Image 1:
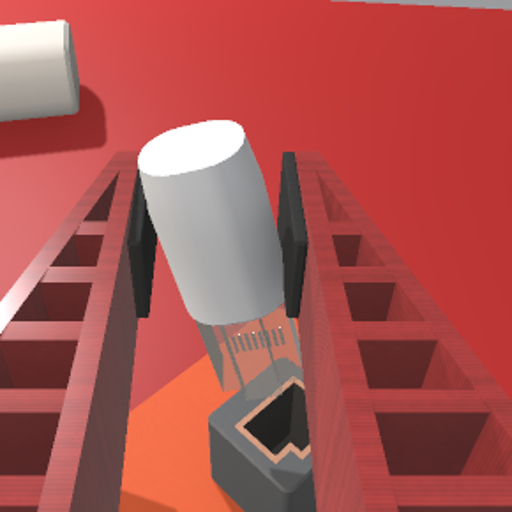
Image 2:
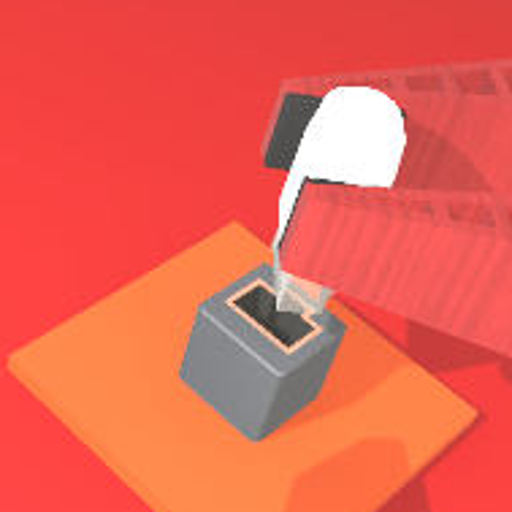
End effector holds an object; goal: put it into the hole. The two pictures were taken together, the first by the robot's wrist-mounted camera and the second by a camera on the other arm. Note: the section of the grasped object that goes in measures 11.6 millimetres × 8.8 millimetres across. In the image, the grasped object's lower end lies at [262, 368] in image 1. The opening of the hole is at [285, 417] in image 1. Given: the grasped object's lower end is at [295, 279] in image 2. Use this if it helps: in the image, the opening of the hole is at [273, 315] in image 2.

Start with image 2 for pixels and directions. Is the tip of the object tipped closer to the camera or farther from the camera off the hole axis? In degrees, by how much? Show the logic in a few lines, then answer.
If it were straight, the object would be seen about 47° from end-on
It's seen about 34° from end-on
Its top leans 47 - 34 = 13° closer to the camera, so its tip points farther from the camera
Answer: farther, 13°
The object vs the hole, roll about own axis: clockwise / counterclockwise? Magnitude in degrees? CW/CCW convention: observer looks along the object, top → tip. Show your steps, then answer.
Across its tip, its midline runs from [266, 277] to [324, 281]
Matched to the hole, that would run from [275, 295] to [315, 263]
So it's rolled about 43° clockwise
Answer: clockwise, 43°
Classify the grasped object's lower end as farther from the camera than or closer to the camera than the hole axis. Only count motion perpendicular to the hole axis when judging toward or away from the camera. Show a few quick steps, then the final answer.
Image 2: tip at [295, 279], hole at [273, 315]
Image 1: tip at [262, 368], hole at [285, 417]
Let g be the gap along the axis, d the offset away from image 2's camera, and s the offset to the right in image 2
s ≈ 1.3 mm
In image 2 it looks 6.2 mm out along the axis: 0.71 g + 0.7 d = 6.2
In image 1 it looks -3.8 mm across the axis (right is positive): 0.98 d - 0.21 s = -3.8
Solving: g = 12.3 mm, d = -3.6 mm
Answer: closer
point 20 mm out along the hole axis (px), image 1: [291, 332]
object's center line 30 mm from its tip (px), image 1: [208, 201]
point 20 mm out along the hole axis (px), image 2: [306, 224]
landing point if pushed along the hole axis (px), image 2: [275, 333]
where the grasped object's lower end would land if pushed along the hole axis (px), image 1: [260, 417]
